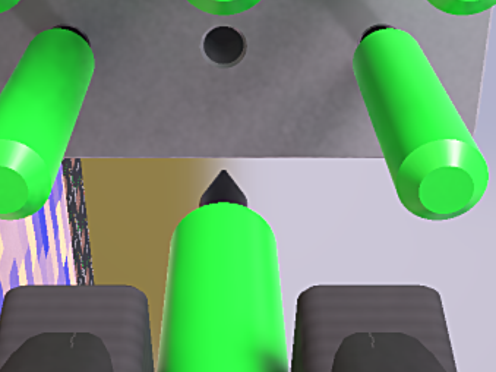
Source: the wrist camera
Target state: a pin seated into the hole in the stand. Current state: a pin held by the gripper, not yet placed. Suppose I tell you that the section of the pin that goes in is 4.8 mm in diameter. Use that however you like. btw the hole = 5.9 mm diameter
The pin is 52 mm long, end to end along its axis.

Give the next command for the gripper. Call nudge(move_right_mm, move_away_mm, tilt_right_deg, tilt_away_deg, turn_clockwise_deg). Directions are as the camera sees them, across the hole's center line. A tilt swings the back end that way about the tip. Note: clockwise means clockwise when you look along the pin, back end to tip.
nudge(0.0, 0.0, 0, 2, 0)
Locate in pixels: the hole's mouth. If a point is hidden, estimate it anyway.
(223, 46)
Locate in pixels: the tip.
(223, 172)
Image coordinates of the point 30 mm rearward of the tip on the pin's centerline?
(222, 352)
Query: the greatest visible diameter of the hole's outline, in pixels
40 px
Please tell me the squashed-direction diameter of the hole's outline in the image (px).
38 px
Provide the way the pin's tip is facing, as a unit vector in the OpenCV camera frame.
[0.00, -0.41, 0.91]
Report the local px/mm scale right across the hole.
6.9
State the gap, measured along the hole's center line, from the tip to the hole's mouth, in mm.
38.8 mm
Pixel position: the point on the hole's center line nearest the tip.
(223, 172)
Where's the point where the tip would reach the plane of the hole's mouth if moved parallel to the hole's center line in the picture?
(223, 46)
